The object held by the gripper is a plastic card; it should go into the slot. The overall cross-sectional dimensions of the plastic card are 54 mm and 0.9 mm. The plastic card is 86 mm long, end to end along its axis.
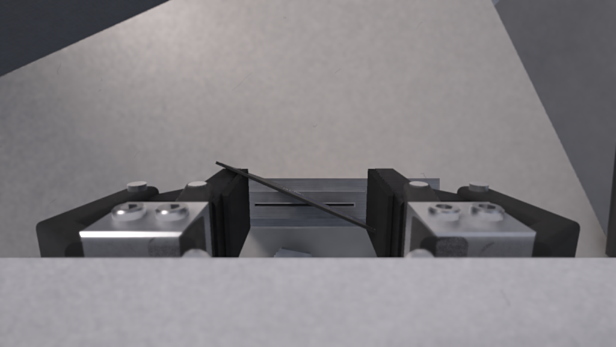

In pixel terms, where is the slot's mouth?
(304, 205)
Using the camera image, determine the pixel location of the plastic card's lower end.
(314, 200)
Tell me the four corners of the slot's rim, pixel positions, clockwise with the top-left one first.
(256, 203), (352, 203), (352, 206), (256, 206)
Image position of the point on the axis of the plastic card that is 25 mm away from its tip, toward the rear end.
(310, 199)
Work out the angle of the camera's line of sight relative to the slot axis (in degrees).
3.0
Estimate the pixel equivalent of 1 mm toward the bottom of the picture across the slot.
1.8
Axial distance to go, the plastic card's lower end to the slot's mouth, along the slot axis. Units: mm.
Unclear from nearly end-on: probably 0 to 11 mm. A look from the side would settle it.
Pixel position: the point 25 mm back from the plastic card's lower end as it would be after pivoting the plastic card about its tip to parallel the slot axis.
(315, 202)
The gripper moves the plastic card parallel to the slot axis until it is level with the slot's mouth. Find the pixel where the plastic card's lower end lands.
(314, 200)
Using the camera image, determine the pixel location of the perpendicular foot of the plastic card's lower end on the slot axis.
(304, 205)
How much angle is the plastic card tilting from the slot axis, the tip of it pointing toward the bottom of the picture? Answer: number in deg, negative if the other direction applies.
+3.1
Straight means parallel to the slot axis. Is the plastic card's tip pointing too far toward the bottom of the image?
Yes
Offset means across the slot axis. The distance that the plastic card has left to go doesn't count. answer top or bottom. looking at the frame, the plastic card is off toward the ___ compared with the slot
top
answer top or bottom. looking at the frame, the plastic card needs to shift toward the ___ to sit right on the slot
bottom
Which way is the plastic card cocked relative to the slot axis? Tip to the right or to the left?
right
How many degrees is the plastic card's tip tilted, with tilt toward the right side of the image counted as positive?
5.4°
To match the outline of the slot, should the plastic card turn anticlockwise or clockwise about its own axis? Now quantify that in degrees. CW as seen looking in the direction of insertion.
23.2° anticlockwise
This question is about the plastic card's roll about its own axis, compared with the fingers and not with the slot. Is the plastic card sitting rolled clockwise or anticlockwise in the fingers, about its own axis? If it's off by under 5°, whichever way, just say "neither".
clockwise
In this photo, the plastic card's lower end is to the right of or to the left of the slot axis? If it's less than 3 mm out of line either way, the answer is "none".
right
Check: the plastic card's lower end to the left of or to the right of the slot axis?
right
